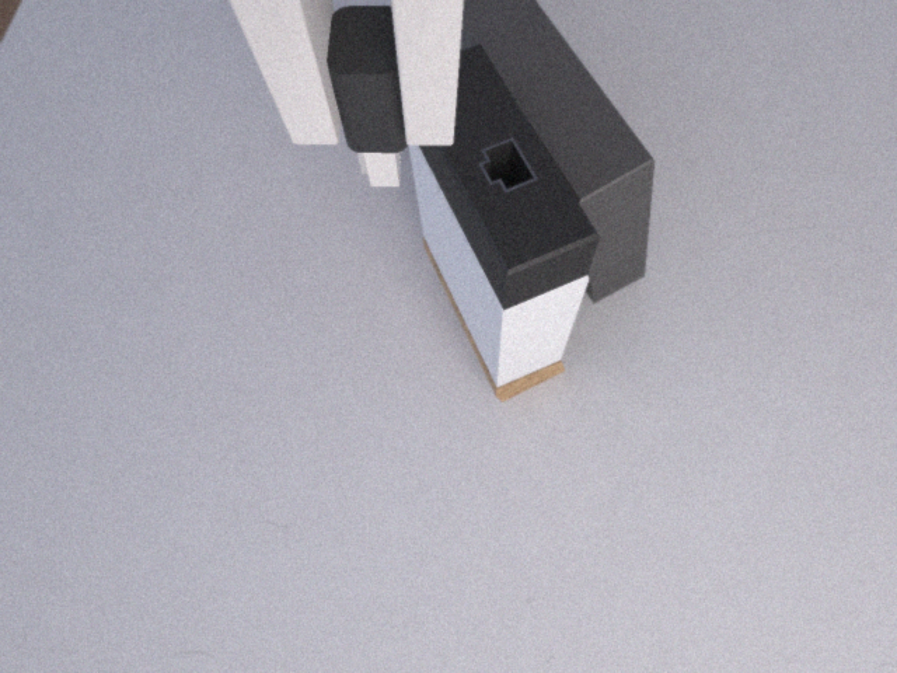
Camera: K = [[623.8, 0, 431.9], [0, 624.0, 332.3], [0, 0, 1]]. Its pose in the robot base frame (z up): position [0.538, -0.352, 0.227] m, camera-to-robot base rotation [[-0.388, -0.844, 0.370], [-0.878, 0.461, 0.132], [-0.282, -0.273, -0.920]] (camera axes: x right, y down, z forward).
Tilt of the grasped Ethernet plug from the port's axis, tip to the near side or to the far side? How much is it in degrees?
2° to the far side

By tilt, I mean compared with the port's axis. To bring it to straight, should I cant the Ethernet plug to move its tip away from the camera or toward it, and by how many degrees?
Tip toward the camera, 2°

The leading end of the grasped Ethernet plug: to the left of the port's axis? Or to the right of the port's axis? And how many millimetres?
28.6 mm left

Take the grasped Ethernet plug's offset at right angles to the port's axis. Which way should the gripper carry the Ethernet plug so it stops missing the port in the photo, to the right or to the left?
It should carry it to the right.

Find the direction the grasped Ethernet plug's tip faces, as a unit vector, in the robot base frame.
[0.05, 0.26, -0.97]

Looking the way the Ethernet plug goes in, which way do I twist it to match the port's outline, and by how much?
Counterclockwise, 25°

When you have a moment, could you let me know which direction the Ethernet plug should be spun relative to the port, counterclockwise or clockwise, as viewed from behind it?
Counterclockwise

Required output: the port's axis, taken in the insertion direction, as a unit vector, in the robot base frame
[0.00, 0.23, -0.97]

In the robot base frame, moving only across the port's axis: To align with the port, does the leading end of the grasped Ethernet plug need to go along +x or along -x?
-x

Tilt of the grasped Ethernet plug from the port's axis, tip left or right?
left

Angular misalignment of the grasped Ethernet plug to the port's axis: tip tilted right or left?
left

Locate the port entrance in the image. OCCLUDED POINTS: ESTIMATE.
x=509, y=164

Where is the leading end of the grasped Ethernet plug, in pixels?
x=386, y=165

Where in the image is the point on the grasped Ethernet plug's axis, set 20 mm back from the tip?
x=376, y=107

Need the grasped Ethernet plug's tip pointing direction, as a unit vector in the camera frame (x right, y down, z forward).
[0.03, 0.34, 0.94]

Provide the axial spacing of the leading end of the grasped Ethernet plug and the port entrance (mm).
2.5

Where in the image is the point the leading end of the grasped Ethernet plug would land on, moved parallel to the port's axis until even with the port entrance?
x=388, y=172

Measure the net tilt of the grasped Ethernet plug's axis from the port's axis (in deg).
3
